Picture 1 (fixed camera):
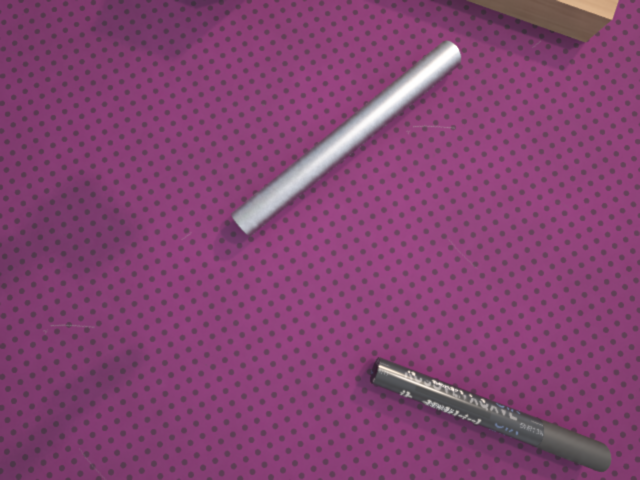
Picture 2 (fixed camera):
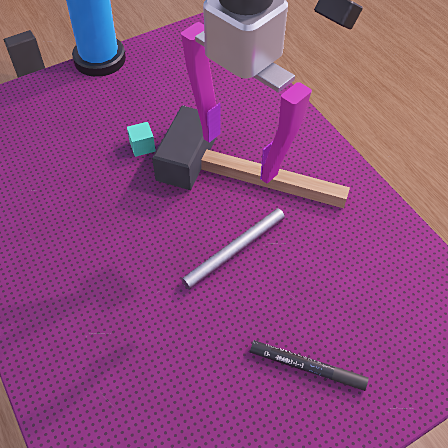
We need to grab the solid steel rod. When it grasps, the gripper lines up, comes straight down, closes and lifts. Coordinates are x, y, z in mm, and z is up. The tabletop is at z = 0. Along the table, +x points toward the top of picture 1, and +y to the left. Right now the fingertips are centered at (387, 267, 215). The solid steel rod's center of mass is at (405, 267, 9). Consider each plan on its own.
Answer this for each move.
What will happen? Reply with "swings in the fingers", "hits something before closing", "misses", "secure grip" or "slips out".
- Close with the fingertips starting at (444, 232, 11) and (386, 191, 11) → hits something before closing
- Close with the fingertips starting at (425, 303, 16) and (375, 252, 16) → slips out
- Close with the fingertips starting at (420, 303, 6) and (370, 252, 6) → secure grip
